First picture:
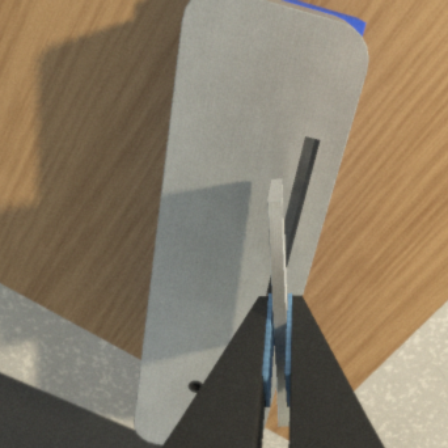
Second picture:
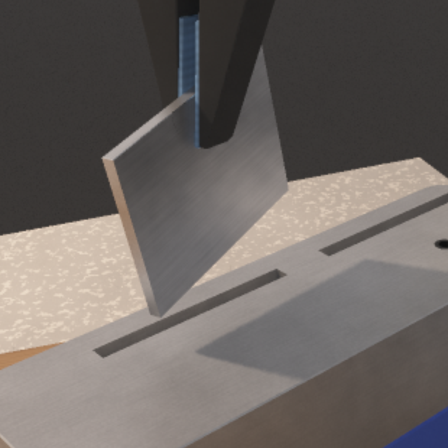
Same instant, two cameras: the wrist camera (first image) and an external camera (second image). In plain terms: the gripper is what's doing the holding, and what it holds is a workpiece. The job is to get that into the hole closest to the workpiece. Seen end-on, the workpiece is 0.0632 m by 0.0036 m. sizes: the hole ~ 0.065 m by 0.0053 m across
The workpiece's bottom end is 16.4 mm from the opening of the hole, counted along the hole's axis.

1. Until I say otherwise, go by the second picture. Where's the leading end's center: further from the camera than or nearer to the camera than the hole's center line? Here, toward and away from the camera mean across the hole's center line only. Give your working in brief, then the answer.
The second picture: leading end at (224, 248), hole at (196, 310)
The first picture: leading end at (280, 271), hole at (290, 226)
Let g be the gap along the axis, d the offset away from the second picture's camera, and s the offset to the right in the second picture
s ≈ 9.1 mm
In the second picture it looks 16.8 mm out along the axis: 0.85 g + 0.52 d - 0.01 s = 16.8
In the first picture it looks -3.0 mm across the axis (right is positive): 0.67 d - 0.74 s = -3.0
Solving: g = 16.5 mm, d = 5.6 mm
Final answer: further
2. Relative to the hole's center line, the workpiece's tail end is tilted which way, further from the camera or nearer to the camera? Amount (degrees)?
nearer, 8°
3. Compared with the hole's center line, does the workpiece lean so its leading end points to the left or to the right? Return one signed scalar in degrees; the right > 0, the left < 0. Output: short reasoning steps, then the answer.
Leading end at (224, 248)
50 mm back along its center line: (187, 95)
If it were straight, that would be at (214, 81)
The difference has a component of 28.3 px to the left
At about 3.87 px/mm, that's 28.3 / 3.87 = 7.3 mm
Its tail end leans asin(7.3 / 50) = 8° that way, so its leading end points to the right
Final answer: +8
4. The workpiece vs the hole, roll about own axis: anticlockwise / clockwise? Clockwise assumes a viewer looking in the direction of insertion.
anticlockwise
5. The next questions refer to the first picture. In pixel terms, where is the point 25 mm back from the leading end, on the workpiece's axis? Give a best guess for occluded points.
(280, 293)
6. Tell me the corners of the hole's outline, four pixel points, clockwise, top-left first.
(305, 136), (320, 140), (277, 302), (264, 299)
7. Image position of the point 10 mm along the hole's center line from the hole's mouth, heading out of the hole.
(290, 237)
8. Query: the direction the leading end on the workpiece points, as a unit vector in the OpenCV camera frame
[-0.03, -0.34, 0.94]
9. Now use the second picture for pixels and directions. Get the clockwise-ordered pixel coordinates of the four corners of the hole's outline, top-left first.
(92, 350), (276, 268), (287, 274), (103, 358)
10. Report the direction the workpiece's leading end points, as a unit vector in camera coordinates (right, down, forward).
[0.12, 0.80, 0.58]
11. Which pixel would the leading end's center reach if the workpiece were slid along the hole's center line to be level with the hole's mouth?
(227, 297)
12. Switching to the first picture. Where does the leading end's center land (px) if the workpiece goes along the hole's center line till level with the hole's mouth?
(281, 251)
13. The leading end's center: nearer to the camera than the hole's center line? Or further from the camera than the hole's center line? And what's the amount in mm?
further, 10.3 mm
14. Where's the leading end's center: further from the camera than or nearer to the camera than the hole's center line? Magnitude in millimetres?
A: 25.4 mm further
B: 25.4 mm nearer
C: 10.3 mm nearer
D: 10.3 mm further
D
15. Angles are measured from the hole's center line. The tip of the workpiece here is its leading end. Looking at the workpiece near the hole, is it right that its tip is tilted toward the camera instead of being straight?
No
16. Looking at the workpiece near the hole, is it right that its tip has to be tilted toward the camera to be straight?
Yes
